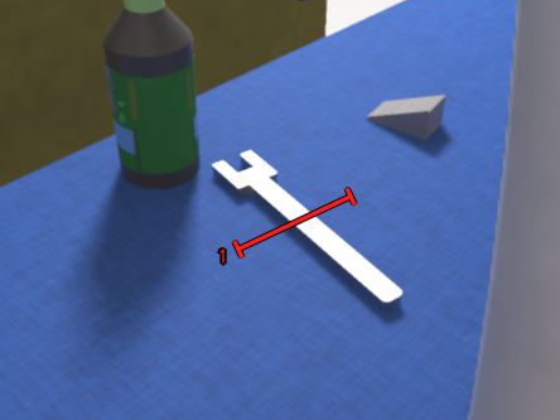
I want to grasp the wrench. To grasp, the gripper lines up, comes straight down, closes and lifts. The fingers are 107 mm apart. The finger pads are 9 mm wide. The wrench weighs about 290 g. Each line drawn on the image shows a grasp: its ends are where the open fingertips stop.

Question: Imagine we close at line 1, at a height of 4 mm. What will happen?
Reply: It's held firmly, and lifts cleanly.
